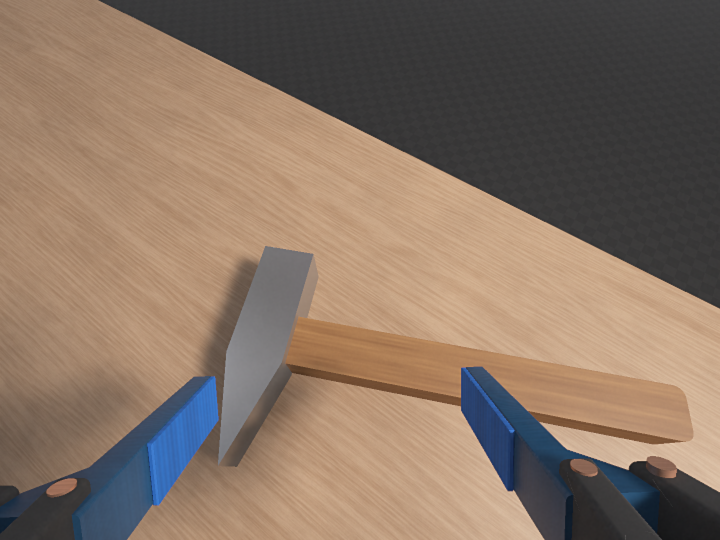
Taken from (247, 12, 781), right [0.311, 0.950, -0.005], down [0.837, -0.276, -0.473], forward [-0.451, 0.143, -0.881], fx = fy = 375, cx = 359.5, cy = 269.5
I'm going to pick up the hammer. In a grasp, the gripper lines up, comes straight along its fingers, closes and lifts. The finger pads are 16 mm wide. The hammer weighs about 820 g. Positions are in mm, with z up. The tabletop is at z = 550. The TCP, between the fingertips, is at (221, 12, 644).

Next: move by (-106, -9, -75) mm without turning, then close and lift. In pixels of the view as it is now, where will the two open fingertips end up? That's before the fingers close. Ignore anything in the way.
(219, 261) and (351, 257)

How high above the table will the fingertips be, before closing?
19 mm

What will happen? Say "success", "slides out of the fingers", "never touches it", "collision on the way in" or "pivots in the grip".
pivots in the grip
